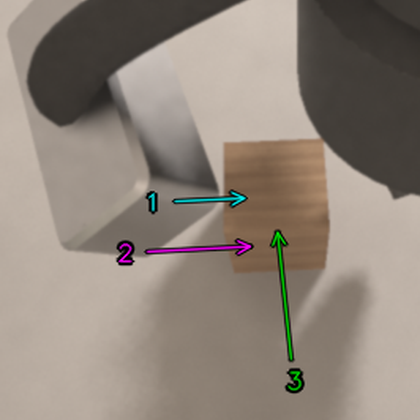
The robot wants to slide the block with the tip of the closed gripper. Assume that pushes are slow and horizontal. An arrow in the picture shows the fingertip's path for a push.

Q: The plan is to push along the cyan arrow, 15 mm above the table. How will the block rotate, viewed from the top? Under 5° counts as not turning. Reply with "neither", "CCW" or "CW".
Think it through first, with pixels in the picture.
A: The push goes from (174, 201) to (244, 198).
In the picture, it goes mostly right.
The center of mass is at (276, 208). Projected to the push's height, it's at (277, 214).
The push's line passes above the center of mass.
Pushing right, above the center of mass, turns it clockwise.
Answer: CW
